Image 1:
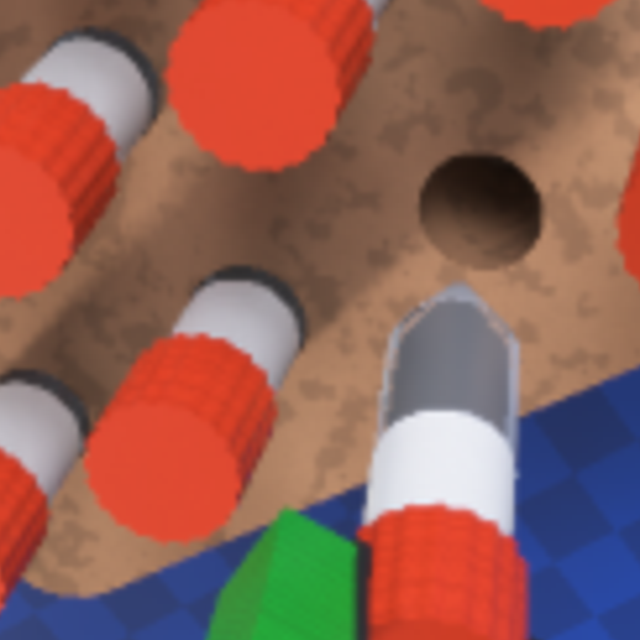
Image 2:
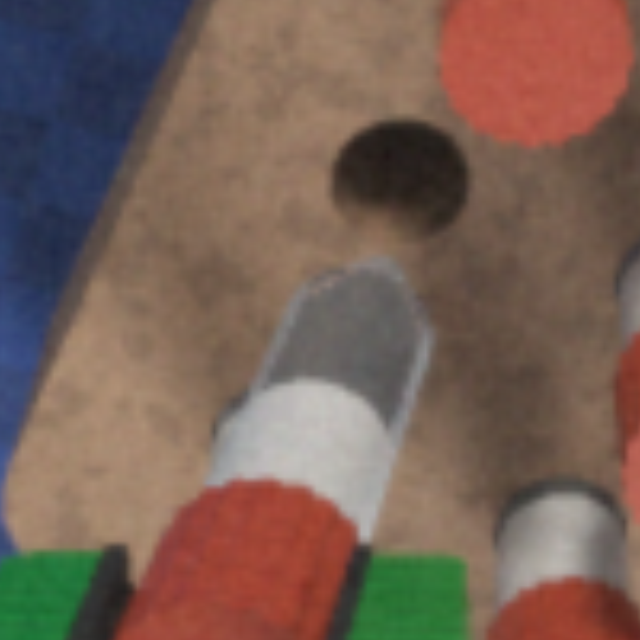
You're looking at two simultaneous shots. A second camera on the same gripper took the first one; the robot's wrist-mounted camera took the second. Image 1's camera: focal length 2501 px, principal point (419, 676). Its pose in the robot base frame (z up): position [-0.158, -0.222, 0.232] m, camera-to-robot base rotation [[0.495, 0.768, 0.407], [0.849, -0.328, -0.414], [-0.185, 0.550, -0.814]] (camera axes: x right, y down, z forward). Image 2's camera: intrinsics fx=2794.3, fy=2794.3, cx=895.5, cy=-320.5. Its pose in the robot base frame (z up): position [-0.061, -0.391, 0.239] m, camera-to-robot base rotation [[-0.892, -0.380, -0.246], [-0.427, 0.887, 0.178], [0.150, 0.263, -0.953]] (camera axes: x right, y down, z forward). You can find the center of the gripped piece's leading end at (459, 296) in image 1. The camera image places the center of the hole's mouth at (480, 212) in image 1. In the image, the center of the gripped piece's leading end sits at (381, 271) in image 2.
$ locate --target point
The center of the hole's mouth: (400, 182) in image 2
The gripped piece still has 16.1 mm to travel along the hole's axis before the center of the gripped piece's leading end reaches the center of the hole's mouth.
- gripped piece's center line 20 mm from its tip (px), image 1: (447, 425)
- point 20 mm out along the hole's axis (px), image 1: (441, 307)
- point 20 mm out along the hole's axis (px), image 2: (395, 297)
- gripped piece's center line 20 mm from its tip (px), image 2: (329, 406)
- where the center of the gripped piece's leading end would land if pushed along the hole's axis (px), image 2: (386, 180)
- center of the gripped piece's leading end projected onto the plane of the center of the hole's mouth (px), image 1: (489, 221)
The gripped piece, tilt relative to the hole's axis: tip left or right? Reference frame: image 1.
left
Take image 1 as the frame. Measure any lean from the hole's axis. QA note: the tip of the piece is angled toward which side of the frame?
Left
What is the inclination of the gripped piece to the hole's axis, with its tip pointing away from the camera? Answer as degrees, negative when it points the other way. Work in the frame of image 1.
-2
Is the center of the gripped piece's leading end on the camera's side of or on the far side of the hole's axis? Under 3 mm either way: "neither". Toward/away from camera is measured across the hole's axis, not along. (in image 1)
neither
